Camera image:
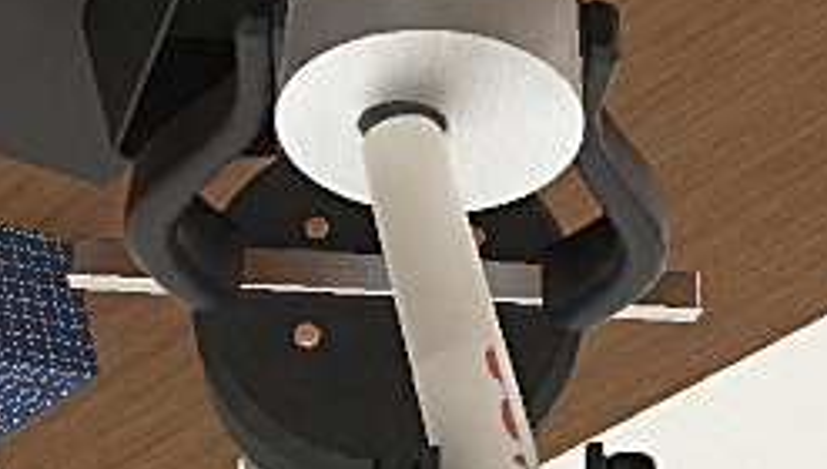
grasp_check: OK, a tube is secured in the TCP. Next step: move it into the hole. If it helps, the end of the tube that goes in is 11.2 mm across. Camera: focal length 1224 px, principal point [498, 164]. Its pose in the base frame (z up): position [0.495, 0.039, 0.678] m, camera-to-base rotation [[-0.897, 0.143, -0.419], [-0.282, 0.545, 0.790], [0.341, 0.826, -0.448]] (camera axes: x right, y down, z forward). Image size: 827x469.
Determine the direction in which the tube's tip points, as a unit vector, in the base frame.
[-0.11, 0.06, -0.99]

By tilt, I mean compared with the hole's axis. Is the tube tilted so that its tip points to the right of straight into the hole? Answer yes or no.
no

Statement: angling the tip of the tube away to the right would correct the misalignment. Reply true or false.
true

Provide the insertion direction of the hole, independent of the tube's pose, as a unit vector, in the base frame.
[-0.35, 0.00, -0.94]

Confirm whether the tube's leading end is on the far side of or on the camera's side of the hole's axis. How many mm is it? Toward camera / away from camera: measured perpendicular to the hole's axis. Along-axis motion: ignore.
camera's side, 1.8 mm

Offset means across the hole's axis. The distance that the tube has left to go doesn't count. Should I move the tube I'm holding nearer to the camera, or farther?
I should move it farther.

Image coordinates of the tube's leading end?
[400, 138]

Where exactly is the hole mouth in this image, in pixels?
[402, 130]

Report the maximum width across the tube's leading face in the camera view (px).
77 px

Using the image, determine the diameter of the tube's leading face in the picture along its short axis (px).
44 px

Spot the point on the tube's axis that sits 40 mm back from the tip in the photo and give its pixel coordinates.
[474, 418]

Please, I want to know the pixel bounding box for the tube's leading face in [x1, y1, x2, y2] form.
[362, 114, 437, 161]

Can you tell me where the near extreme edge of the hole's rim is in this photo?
[403, 103]

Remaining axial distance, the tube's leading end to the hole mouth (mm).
2.6 mm

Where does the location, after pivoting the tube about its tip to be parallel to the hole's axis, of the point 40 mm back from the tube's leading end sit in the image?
[387, 427]

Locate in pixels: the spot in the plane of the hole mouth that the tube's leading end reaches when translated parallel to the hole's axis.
[401, 122]
